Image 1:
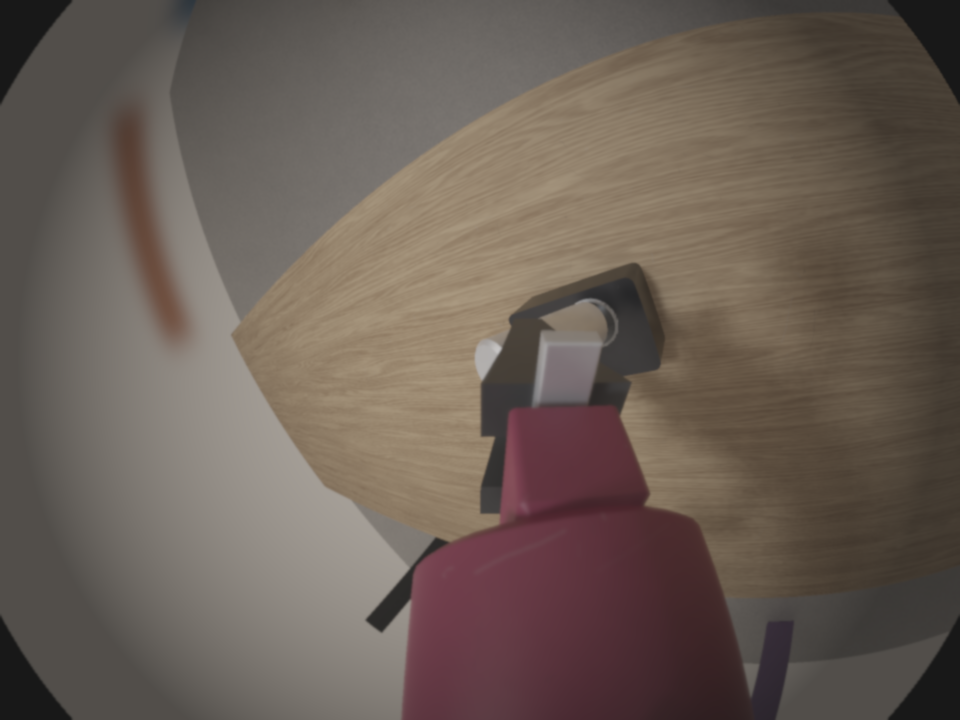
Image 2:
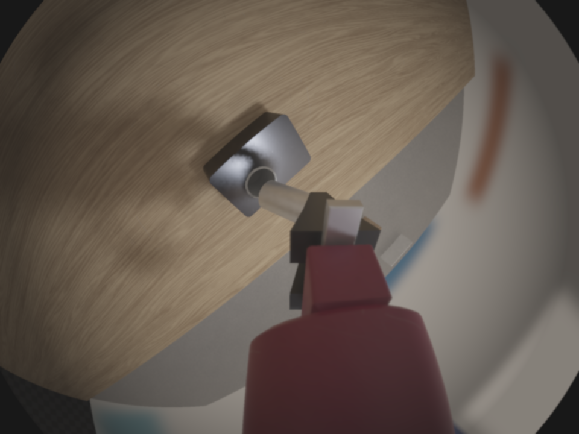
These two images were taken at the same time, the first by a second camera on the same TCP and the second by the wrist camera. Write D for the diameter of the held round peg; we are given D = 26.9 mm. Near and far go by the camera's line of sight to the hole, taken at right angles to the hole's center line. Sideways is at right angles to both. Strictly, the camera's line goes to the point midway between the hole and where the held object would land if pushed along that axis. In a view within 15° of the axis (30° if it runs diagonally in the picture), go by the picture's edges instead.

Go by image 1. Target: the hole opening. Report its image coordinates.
(592, 324)
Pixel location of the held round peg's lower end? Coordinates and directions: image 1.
(589, 324)
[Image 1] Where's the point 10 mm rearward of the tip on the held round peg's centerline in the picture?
(578, 329)
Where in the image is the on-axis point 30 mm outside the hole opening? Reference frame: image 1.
(577, 347)
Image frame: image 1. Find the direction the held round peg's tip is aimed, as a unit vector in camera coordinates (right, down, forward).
[0.80, -0.34, 0.50]
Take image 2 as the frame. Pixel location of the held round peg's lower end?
(267, 194)
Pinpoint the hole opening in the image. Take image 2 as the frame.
(261, 183)
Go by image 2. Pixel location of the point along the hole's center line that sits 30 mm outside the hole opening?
(277, 196)
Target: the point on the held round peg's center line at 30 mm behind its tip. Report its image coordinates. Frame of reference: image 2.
(294, 204)
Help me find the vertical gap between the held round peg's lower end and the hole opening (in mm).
12.1 mm
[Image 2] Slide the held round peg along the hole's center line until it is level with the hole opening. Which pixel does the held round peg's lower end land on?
(261, 188)
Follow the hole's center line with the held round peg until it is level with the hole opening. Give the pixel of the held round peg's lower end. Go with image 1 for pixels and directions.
(594, 316)
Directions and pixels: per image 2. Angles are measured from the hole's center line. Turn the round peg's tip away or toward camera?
away
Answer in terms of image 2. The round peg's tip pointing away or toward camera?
toward
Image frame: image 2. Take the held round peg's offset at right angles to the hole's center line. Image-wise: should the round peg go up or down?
Up
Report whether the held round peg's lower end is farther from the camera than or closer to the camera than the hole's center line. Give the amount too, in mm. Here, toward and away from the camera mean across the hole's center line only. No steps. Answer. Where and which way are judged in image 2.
Farther, 4.3 mm
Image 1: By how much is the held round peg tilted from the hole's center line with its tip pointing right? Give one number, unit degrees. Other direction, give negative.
21
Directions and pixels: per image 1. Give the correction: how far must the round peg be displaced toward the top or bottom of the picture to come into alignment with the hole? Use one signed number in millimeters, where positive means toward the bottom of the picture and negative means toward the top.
+6.0 mm
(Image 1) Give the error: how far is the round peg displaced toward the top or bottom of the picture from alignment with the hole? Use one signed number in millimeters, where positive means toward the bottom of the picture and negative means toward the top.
-6.0 mm
